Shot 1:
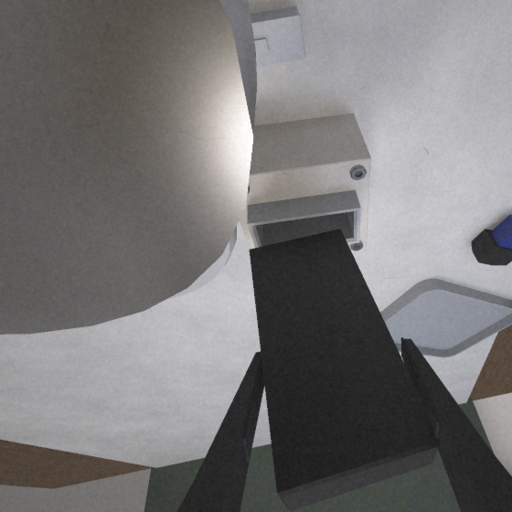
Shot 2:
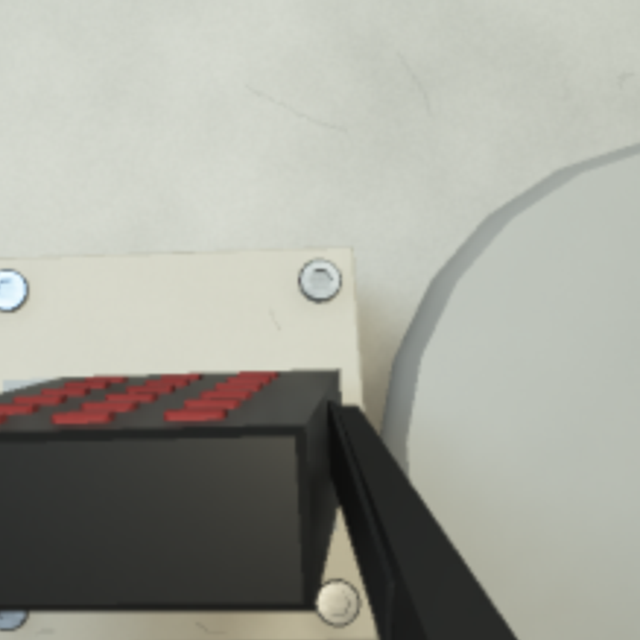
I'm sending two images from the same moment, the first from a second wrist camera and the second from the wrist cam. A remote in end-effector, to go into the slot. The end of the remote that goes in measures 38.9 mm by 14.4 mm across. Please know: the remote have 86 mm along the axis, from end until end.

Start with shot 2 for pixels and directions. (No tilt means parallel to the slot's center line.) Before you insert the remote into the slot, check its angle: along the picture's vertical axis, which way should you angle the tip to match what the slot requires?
Down
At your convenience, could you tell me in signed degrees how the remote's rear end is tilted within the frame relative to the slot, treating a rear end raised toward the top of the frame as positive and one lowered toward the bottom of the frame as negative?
-9°
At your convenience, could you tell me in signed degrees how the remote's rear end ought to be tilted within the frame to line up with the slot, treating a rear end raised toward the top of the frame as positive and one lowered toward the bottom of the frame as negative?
+9°
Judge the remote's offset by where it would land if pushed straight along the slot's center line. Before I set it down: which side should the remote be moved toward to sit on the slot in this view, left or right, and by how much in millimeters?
Left, 5.0 millimeters
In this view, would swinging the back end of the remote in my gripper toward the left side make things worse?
Yes
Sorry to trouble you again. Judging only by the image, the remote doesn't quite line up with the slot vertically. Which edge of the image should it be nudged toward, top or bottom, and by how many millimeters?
Bottom, 3.7 mm
